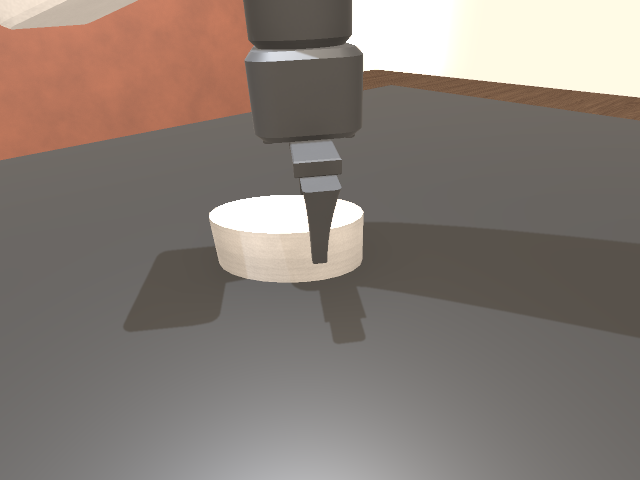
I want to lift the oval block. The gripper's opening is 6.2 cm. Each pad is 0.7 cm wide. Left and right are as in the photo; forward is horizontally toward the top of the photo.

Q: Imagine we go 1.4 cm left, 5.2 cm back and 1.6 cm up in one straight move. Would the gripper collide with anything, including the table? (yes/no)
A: yes
